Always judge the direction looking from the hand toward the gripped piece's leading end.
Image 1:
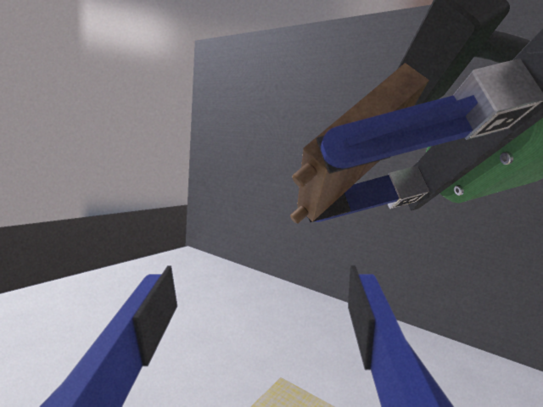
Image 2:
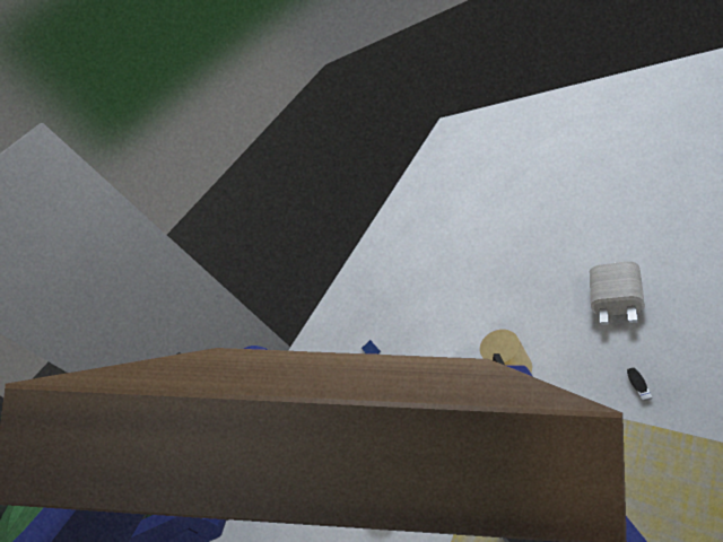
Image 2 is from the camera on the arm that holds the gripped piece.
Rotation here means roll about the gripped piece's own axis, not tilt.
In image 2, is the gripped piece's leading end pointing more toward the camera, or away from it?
Away

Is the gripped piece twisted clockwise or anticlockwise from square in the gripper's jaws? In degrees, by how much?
2 degrees clockwise
